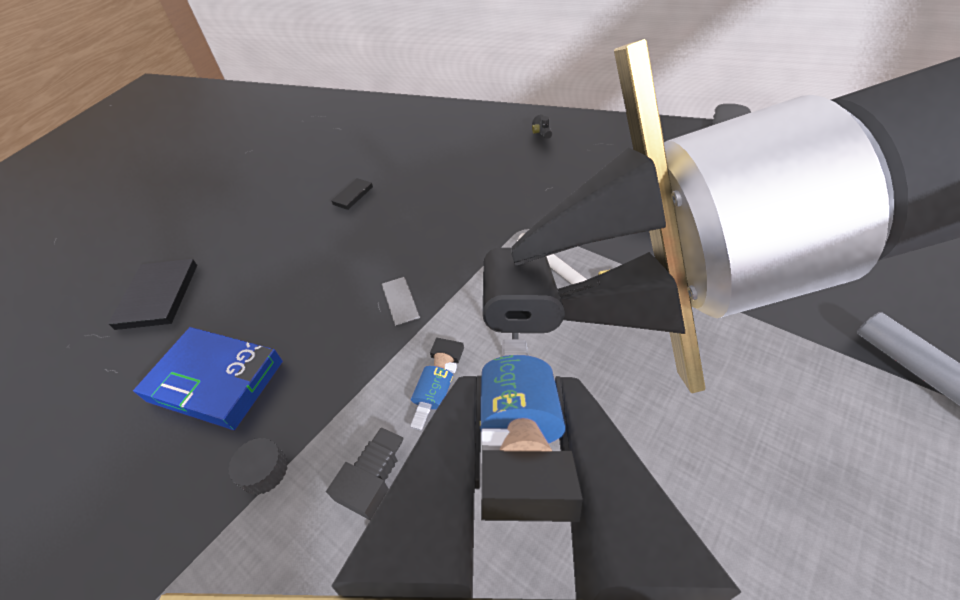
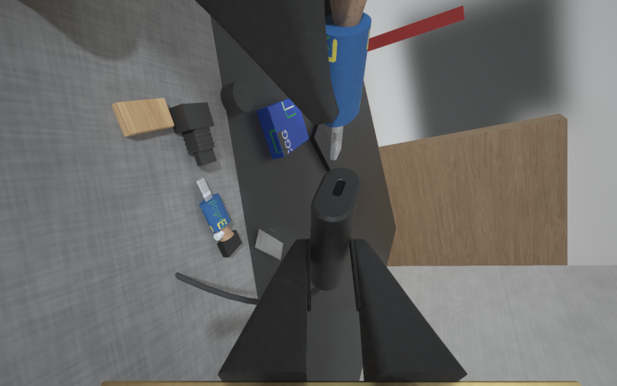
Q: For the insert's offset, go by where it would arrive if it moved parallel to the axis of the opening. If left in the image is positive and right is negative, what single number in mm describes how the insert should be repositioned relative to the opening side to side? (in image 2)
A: -2.0 mm
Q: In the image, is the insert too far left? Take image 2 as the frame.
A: Yes
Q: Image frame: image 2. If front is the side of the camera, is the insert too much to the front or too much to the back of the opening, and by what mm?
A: Too much to the back, 2.3 mm.
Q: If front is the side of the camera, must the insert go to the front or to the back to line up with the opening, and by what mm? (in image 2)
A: To the front, 2.3 mm.
